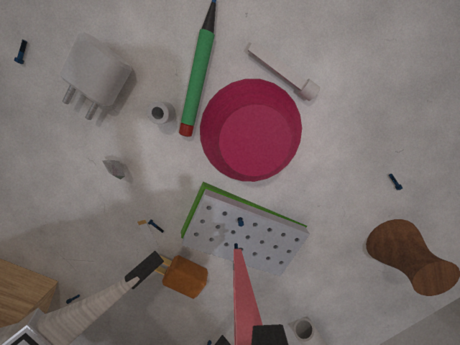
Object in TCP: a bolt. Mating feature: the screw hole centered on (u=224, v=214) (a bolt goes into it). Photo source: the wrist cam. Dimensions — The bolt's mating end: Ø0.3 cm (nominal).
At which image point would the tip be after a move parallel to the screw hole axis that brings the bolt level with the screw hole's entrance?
(233,228)
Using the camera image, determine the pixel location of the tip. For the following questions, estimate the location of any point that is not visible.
(235,244)
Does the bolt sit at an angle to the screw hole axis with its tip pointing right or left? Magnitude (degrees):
Unclear from this view: probably between 34° left and 6° right. A closer look or another angle would help.
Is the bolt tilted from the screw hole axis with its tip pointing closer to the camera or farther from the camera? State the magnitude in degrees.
Unclear from this view: probably between 35° closer and 11° farther. I'd look again from closer, or from another side.
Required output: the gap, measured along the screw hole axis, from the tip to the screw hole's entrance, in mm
20.9
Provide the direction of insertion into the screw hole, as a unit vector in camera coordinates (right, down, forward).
[-0.06, -0.35, 0.93]
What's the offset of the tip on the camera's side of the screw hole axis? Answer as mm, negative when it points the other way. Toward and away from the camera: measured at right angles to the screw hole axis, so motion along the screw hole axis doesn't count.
-15.5
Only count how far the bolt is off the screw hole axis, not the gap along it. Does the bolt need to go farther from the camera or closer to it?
Closer to the camera, by 15.5 mm.
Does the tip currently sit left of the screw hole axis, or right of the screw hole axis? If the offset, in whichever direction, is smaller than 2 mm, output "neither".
Right
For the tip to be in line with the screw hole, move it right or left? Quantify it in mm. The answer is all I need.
6.6 mm left
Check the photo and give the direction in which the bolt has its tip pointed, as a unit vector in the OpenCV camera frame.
[-0.04, -0.35, 0.93]
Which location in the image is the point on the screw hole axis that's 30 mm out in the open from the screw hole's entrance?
(226,236)
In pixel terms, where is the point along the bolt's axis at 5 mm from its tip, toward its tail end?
(236,248)
